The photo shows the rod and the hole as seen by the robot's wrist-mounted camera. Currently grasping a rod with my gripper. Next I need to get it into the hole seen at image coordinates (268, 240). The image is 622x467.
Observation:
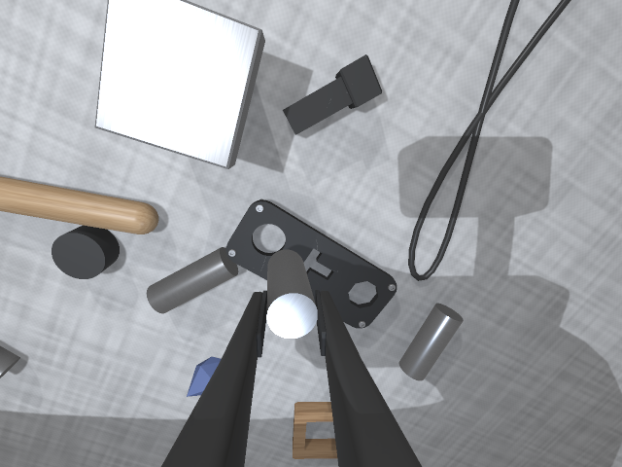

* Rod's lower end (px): (285, 266)
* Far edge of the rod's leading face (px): (283, 283)
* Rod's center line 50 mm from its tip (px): (291, 310)
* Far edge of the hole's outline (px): (267, 255)
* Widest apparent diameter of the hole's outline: 34 px
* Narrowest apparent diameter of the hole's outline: 32 px
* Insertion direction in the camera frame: [-0.05, -0.34, 0.94]
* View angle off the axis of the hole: 20.4°
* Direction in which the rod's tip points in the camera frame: [-0.12, -0.28, 0.95]
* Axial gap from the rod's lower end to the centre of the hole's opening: 20.2 mm
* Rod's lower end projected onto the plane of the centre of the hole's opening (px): (286, 253)
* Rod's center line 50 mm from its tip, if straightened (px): (283, 317)
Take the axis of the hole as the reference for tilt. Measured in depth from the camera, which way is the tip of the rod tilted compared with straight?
Away from the camera
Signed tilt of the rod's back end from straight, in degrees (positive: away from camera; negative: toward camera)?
-3.8°
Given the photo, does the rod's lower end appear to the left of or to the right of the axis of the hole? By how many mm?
Right, 11.8 mm
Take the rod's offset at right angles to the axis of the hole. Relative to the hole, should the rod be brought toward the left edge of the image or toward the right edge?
It should be brought toward the left edge.
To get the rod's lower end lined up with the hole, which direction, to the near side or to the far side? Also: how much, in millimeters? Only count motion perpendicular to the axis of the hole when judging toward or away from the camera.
Near side, 7.3 mm
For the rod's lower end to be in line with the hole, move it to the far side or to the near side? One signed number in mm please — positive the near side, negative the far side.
7.3
